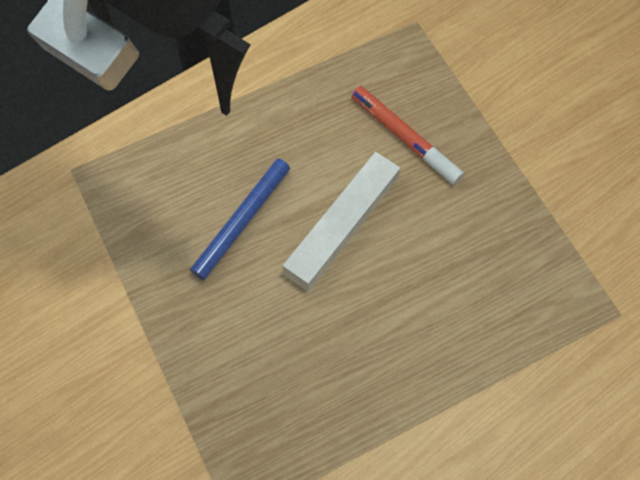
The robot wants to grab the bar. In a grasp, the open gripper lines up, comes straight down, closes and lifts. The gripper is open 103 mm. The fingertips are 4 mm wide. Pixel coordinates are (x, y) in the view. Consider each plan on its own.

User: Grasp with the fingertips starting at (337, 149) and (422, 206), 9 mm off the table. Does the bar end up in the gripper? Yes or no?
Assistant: Yes

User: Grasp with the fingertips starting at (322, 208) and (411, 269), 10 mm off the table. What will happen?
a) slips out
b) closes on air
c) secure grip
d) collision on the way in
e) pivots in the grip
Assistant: c

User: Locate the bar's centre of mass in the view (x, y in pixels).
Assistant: (342, 220)

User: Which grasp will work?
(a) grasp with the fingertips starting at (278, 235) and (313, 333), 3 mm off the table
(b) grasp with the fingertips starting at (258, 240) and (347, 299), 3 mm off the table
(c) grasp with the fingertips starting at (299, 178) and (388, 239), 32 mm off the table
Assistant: (b)

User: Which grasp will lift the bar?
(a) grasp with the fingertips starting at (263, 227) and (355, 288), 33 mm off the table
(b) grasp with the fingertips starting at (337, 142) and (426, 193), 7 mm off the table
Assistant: (b)

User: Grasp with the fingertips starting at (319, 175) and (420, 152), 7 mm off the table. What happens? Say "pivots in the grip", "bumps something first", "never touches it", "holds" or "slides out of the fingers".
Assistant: bumps something first
